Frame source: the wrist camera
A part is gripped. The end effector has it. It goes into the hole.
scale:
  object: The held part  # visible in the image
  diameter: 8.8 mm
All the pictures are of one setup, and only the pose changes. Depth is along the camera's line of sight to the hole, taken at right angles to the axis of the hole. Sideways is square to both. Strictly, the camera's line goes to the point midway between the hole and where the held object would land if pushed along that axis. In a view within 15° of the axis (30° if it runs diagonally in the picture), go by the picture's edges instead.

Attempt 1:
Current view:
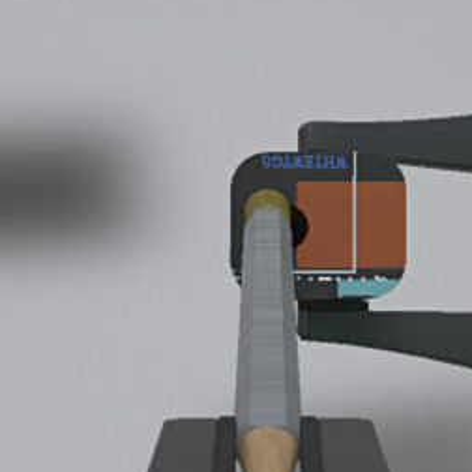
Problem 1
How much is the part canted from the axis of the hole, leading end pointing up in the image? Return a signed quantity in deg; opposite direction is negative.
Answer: 25
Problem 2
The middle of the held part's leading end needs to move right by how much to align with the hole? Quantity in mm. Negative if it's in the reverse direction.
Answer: 3.8
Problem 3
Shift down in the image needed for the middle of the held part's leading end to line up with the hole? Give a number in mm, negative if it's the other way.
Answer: 3.3
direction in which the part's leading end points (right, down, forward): [0.01, -0.42, 0.91]

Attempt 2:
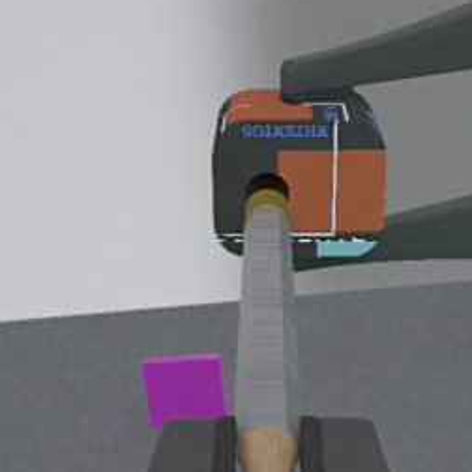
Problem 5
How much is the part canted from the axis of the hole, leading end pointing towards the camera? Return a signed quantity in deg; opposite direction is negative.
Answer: 0
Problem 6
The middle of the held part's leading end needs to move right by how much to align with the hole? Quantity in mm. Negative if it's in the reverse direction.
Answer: 0.0
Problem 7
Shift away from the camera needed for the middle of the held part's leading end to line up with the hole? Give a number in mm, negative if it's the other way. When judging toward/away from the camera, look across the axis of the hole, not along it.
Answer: 0.0
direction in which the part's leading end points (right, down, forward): [0.01, -0.42, 0.91]

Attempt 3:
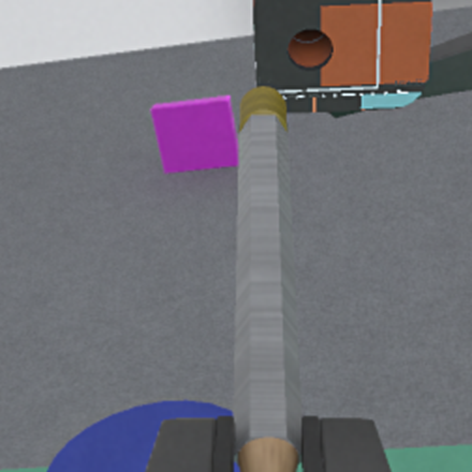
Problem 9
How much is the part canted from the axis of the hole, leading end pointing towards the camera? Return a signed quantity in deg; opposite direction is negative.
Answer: 0
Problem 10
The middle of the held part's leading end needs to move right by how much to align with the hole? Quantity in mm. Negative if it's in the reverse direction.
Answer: 10.0
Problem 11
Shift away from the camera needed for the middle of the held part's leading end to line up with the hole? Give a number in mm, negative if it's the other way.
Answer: -0.1
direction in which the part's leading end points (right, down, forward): [0.00, -0.63, 0.77]

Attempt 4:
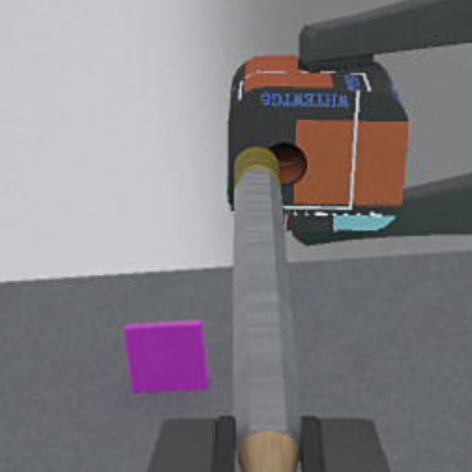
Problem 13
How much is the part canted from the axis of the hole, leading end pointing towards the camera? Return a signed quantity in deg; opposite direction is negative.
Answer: 4
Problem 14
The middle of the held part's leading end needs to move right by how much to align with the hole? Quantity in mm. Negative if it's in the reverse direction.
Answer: 5.6
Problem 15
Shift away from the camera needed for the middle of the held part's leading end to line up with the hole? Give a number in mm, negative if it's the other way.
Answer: 1.8
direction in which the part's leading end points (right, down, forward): [-0.01, -0.51, 0.86]

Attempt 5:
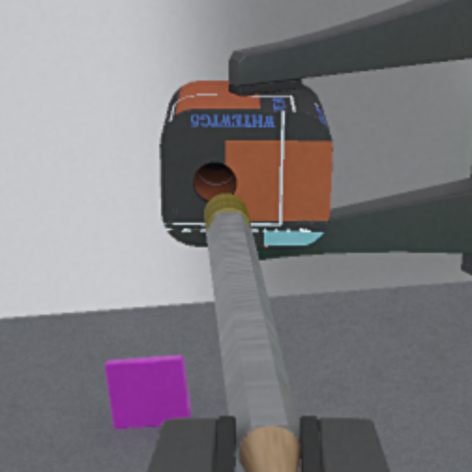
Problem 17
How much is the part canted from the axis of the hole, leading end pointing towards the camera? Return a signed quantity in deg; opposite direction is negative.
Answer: -1
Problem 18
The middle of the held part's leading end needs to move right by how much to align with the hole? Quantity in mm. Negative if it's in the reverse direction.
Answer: -2.5
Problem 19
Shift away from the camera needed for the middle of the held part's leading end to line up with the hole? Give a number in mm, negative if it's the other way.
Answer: -2.1
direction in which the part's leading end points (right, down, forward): [-0.08, -0.41, 0.91]

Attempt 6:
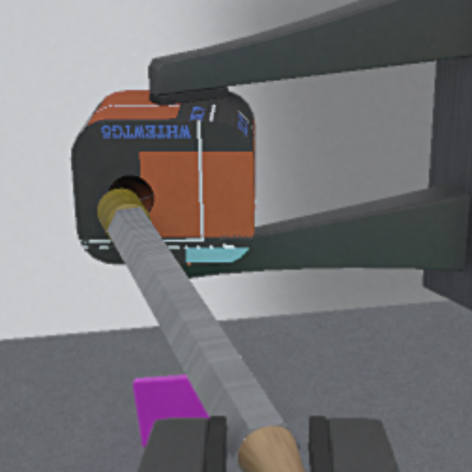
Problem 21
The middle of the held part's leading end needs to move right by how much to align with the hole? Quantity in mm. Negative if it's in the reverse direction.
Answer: 1.5
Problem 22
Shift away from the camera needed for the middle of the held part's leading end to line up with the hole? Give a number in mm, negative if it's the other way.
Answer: -1.7
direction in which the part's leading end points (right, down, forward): [-0.31, -0.41, 0.86]

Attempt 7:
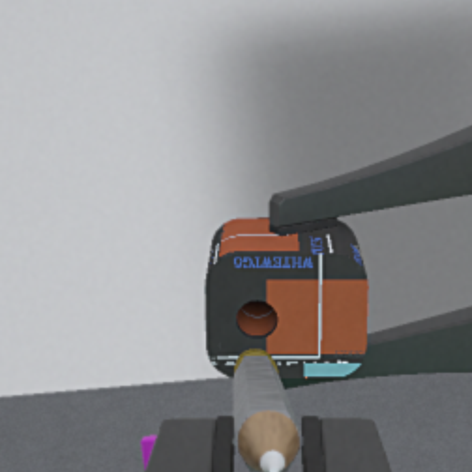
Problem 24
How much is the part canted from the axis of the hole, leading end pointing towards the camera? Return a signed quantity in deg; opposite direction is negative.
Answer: -18
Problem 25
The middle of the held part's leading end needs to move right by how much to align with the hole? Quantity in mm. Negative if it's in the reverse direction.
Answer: 0.1
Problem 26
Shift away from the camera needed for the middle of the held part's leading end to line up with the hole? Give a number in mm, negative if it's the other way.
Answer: -4.2
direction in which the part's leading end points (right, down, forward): [-0.02, -0.04, 1.00]
